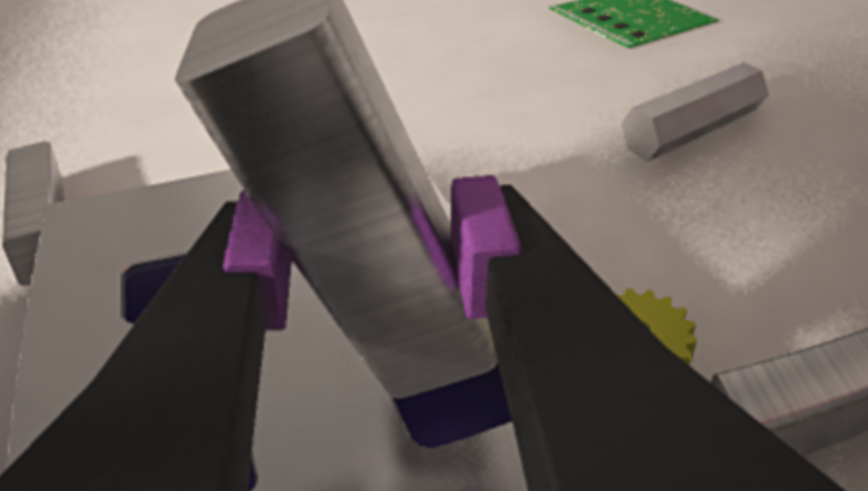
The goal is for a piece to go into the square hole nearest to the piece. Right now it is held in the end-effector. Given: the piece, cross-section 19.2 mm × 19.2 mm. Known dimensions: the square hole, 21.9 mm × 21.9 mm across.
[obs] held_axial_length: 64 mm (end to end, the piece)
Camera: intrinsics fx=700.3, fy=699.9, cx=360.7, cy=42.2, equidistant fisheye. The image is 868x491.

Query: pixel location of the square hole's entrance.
[455, 388]

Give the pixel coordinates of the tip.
[436, 340]

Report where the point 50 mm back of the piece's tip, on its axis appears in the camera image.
[304, 110]

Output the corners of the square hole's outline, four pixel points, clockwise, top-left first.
[378, 364], [486, 332], [536, 410], [417, 451]

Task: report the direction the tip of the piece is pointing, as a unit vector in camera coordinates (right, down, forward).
[0.39, 0.82, 0.42]

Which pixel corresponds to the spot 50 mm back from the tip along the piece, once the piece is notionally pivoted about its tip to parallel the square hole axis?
[423, 68]

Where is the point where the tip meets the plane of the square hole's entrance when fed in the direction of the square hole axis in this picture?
[438, 392]

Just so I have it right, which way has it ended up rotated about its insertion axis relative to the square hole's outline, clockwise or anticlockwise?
Clockwise

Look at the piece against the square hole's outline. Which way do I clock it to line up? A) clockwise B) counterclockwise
B

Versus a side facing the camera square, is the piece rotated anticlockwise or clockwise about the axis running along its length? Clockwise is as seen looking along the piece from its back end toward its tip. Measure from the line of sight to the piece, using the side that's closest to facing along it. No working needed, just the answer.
Clockwise

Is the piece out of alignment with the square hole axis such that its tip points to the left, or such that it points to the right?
Right

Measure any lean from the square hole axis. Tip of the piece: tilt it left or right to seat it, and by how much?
Left by 17.6°

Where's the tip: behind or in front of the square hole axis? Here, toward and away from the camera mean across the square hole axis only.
In front

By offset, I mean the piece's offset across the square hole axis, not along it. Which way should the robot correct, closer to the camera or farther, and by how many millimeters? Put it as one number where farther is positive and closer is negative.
+1 mm

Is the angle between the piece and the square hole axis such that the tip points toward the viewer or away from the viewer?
Away

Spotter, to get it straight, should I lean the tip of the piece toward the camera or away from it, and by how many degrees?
Toward the camera, 6.2°

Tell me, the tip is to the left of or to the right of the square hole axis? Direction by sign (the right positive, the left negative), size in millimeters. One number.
-3

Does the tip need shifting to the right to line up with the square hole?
Yes

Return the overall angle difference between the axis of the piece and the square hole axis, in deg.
18.7°
